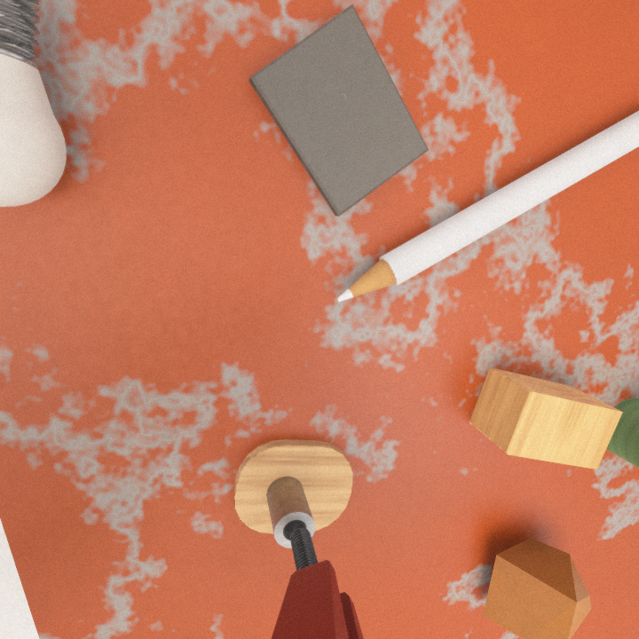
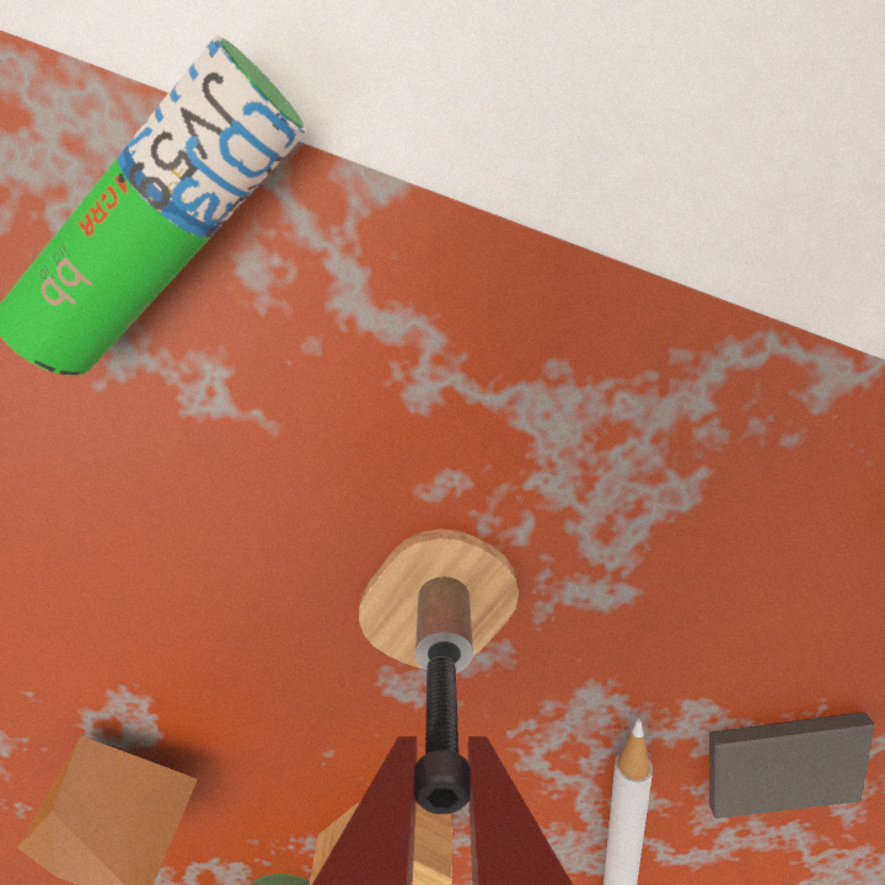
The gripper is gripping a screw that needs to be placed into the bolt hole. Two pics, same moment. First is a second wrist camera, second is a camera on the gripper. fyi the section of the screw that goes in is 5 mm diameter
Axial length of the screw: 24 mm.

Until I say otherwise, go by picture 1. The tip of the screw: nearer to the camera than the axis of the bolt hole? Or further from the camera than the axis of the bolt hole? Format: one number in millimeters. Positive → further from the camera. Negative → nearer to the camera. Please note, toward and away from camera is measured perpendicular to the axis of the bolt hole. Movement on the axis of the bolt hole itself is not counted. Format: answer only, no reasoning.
0.4
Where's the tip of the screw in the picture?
(300, 536)
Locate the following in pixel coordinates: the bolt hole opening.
(294, 530)
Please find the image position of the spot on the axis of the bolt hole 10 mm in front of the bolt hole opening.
(303, 562)
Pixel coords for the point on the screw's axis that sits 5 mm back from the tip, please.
(303, 551)
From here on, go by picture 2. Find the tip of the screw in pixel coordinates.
(441, 665)
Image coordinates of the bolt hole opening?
(444, 654)
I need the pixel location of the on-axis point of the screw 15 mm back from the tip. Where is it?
(442, 741)
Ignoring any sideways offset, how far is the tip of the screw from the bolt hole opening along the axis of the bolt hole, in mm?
1.9 mm
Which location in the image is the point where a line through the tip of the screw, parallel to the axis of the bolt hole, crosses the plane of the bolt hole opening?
(441, 657)
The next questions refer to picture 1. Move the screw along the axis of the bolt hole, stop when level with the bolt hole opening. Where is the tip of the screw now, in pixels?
(298, 530)
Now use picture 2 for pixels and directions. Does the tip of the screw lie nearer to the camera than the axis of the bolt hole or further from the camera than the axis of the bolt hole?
further
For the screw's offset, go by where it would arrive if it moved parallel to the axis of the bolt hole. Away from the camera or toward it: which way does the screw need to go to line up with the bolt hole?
toward
